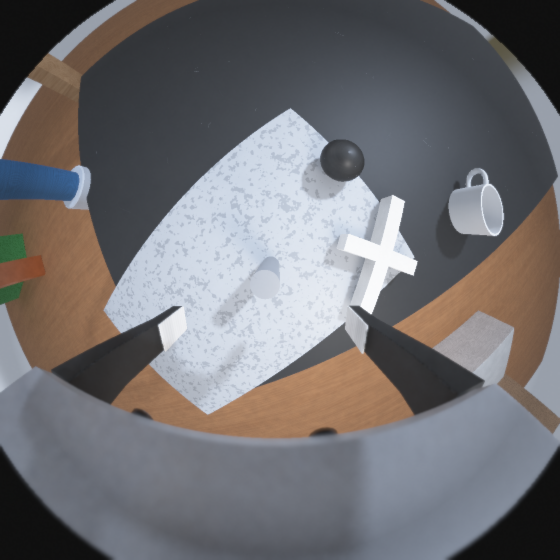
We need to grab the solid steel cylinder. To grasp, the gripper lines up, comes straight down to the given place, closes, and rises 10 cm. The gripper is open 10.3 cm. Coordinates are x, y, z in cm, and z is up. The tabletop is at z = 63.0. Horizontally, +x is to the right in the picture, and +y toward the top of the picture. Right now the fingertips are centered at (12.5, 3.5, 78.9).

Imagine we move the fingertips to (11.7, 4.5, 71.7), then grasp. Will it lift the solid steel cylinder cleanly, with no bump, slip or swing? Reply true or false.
true

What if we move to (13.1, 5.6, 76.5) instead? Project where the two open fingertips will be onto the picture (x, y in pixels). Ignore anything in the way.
(202, 279) and (345, 277)

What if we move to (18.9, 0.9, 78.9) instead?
(282, 356) and (415, 343)

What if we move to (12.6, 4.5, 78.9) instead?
(184, 303) and (348, 302)

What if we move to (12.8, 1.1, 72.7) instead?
(217, 316) and (325, 316)
